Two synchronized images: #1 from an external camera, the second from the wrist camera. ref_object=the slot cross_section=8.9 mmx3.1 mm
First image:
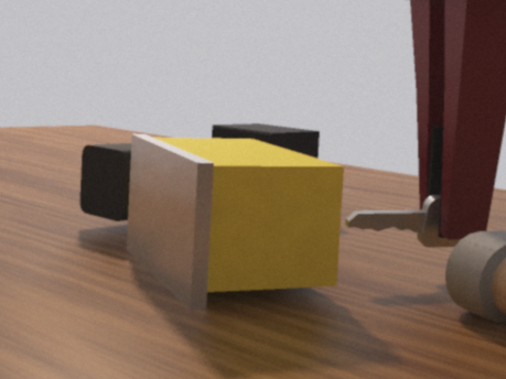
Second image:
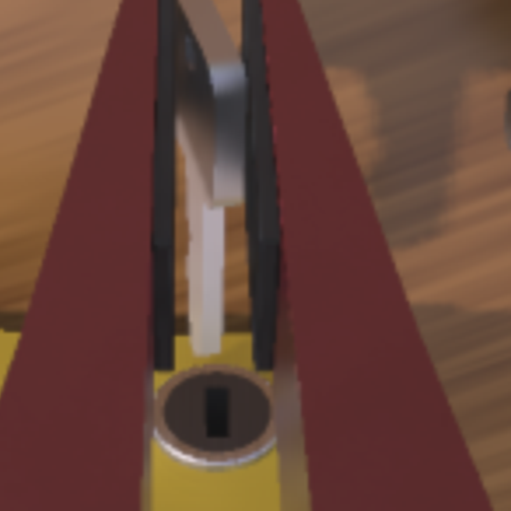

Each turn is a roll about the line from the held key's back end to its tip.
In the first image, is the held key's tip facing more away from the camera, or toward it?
Toward
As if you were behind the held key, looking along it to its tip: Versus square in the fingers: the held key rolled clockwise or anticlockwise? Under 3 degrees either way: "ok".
Anticlockwise
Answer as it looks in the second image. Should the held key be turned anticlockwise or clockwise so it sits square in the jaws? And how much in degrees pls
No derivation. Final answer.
Clockwise, 14.5 degrees
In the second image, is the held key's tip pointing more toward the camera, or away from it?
Away
